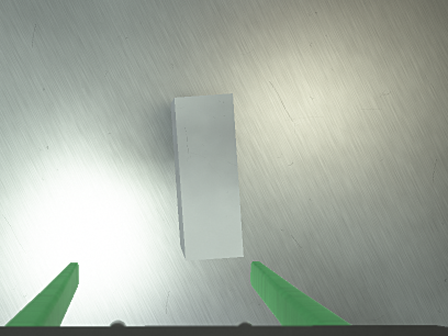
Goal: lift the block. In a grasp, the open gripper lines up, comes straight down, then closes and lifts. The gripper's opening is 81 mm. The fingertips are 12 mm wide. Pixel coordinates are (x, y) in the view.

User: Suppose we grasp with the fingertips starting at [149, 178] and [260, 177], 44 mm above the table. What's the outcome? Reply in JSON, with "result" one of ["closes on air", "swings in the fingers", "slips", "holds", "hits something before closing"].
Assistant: {"result": "closes on air"}
